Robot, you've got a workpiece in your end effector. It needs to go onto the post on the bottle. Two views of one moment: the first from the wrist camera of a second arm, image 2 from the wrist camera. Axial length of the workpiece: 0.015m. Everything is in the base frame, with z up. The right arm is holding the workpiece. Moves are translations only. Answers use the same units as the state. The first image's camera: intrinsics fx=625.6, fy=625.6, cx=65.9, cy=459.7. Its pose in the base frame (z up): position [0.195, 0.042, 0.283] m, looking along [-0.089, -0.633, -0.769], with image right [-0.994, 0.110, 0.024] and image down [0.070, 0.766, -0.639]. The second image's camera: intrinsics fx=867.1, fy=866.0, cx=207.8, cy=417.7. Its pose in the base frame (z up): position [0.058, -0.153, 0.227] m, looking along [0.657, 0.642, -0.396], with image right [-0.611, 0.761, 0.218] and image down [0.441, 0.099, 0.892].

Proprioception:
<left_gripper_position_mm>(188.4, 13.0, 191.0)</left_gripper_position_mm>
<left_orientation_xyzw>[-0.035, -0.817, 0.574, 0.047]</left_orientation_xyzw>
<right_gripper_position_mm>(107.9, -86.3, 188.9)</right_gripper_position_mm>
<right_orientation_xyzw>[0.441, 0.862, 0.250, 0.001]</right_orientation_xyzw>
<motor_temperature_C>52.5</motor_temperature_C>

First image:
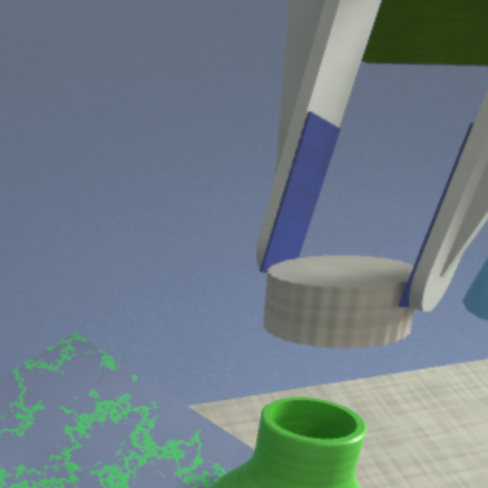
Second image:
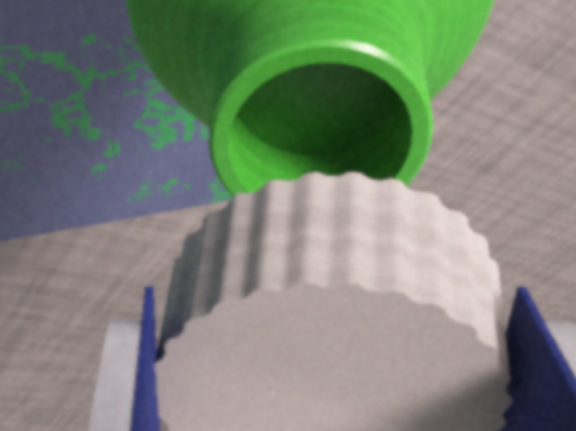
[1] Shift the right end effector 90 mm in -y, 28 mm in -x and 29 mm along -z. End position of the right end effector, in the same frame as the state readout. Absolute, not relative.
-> (79.9, -176.3, 159.9)
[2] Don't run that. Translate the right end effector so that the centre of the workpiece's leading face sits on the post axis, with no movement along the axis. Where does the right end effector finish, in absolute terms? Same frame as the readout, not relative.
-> (107.9, -86.3, 188.9)
